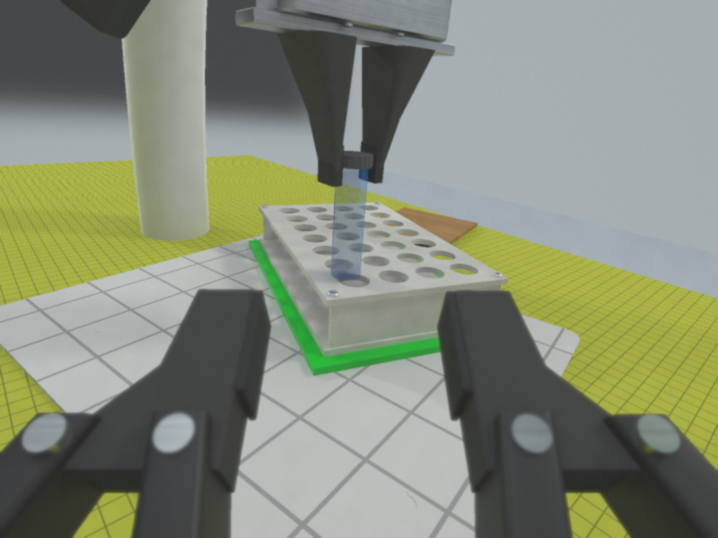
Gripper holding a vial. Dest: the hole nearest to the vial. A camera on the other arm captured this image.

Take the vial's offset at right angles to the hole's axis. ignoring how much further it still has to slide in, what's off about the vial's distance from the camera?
it's too far
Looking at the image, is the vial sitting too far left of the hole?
Yes
